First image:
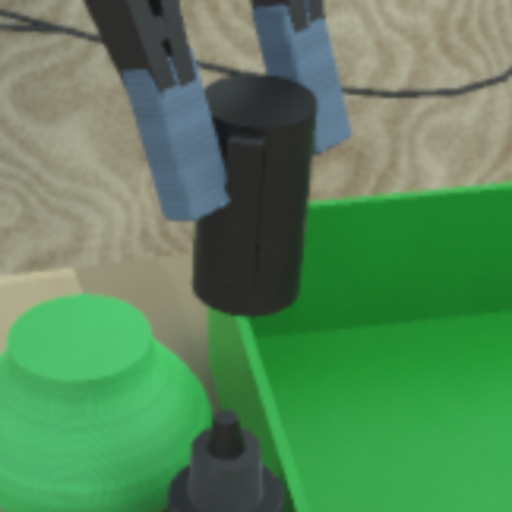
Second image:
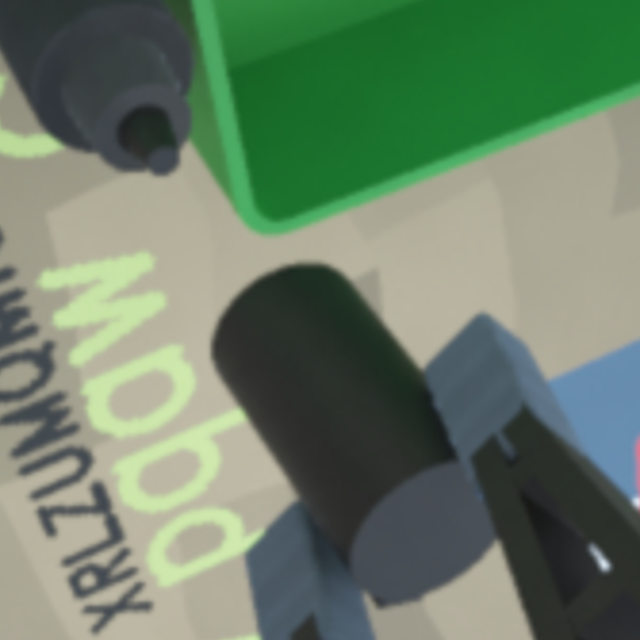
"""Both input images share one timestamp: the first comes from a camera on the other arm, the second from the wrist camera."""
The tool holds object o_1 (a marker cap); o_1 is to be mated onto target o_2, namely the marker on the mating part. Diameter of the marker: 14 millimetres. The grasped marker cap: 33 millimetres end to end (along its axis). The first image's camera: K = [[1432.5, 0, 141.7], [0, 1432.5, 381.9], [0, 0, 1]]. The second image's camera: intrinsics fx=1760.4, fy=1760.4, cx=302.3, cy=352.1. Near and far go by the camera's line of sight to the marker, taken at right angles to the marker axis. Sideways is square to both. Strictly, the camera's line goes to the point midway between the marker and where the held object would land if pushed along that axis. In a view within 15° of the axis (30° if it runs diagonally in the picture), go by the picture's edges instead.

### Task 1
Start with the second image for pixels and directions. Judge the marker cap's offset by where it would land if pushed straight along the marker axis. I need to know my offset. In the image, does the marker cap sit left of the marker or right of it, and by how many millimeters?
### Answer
Right of it, 2 mm
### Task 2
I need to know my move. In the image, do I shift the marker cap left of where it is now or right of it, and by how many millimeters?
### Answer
Left of it, 2 mm
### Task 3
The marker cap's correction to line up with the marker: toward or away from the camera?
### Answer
Toward
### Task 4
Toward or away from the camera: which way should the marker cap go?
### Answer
Toward the camera
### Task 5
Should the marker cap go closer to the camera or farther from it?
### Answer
Closer
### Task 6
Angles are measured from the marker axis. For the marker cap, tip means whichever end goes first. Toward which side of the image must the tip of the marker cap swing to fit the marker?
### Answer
Right
